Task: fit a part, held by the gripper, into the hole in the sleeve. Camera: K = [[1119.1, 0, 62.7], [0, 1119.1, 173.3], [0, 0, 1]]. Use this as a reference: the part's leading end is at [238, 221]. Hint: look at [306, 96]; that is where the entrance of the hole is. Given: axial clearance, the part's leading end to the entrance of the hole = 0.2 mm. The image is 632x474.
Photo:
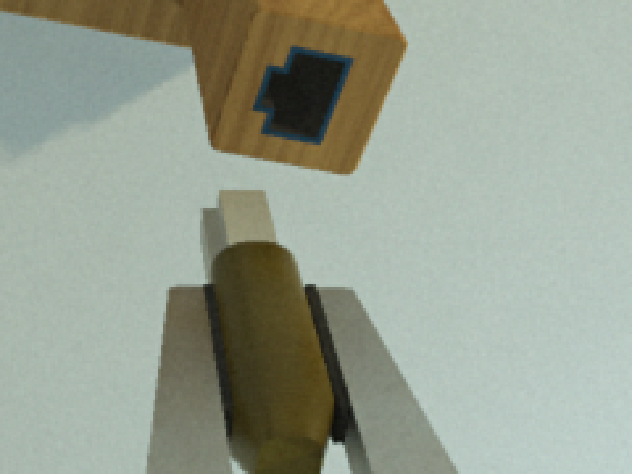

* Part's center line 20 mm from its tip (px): [256, 308]
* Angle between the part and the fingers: 0 degrees
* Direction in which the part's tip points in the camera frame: [0.01, -0.53, 0.85]
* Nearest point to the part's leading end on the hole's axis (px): [306, 97]
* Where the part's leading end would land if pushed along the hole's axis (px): [238, 221]
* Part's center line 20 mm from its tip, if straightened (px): [256, 308]
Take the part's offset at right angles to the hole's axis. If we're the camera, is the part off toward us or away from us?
away from us
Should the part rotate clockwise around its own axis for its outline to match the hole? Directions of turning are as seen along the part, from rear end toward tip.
Yes
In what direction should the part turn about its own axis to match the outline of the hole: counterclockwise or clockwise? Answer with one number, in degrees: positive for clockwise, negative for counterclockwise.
12
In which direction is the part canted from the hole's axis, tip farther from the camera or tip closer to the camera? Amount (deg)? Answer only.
0 degrees
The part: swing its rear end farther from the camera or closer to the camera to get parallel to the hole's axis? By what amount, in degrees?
0 degrees
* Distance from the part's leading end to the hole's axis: 22.0 mm
